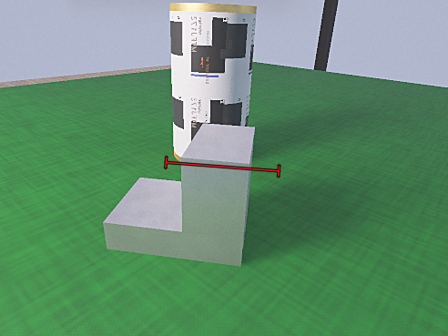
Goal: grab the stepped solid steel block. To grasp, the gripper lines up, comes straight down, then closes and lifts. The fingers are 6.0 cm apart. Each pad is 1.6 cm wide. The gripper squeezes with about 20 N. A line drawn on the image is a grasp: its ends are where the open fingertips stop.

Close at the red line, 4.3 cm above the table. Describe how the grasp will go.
It's held firmly, and lifts cleanly.
